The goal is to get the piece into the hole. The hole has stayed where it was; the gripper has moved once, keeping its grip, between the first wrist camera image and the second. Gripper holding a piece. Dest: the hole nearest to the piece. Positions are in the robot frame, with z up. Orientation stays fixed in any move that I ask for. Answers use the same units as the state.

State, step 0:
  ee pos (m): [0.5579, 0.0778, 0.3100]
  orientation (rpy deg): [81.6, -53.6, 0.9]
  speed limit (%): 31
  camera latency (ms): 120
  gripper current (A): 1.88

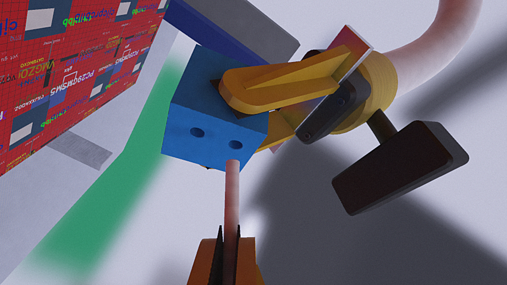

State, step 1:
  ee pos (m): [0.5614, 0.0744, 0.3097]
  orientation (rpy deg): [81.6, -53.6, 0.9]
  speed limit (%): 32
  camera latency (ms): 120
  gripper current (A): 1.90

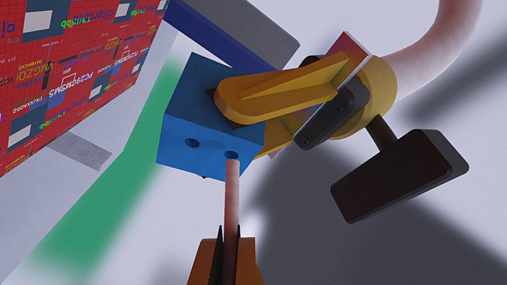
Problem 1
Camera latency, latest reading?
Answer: 120 ms
